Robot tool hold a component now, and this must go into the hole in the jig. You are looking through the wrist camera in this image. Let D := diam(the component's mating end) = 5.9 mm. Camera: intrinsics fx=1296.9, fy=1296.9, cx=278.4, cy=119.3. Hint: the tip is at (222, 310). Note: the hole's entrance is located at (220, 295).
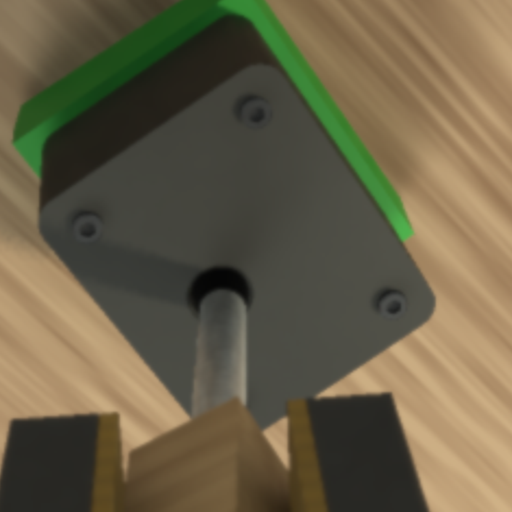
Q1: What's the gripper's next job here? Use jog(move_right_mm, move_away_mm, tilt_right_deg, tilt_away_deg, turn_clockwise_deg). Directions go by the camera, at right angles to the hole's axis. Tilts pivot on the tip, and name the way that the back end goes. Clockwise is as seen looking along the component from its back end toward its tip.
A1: jog(0.1, -0.1, 8, 1, 0)
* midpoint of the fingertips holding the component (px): (208, 504)
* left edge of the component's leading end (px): (200, 314)
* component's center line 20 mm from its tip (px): (219, 391)
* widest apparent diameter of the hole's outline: 60 px
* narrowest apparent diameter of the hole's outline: 54 px
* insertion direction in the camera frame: [-0.15, -0.31, 0.94]
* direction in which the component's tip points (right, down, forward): [-0.02, -0.32, 0.95]
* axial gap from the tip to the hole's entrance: 4.1 mm
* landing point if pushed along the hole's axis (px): (219, 296)
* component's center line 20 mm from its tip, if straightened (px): (242, 388)
